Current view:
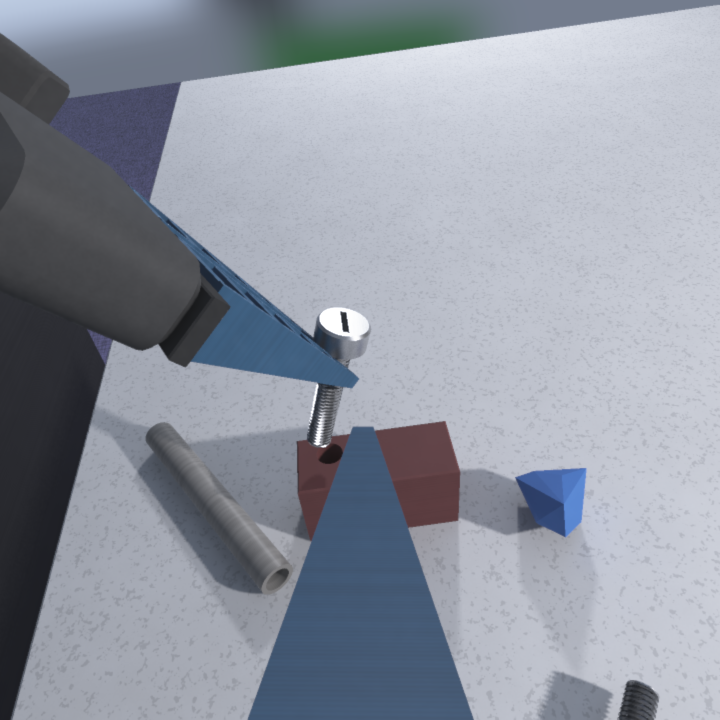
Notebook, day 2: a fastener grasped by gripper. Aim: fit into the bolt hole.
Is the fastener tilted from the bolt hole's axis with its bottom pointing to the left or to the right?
left
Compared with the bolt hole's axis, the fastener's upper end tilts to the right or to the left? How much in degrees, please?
right, 17°
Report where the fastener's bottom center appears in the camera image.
(318, 439)
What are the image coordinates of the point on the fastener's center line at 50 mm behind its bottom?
(336, 356)
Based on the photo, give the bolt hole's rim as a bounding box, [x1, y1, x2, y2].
[316, 443, 342, 464]
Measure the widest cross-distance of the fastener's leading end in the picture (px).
24 px
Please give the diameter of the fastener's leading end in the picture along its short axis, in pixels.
17 px
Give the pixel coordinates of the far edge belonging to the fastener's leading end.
(316, 430)
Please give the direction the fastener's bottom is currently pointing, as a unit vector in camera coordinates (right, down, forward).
[-0.20, 0.79, 0.58]
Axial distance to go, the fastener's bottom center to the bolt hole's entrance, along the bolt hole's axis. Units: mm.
11.4 mm
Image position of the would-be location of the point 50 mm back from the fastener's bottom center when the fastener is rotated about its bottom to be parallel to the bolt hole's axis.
(302, 360)
